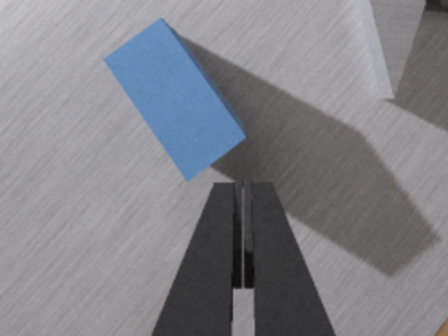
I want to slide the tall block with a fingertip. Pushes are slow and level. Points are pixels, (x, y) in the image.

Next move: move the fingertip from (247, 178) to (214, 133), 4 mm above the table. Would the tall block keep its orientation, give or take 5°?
Yes

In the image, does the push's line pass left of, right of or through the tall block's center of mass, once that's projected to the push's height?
Through it

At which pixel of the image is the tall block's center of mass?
(182, 97)

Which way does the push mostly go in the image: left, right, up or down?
up
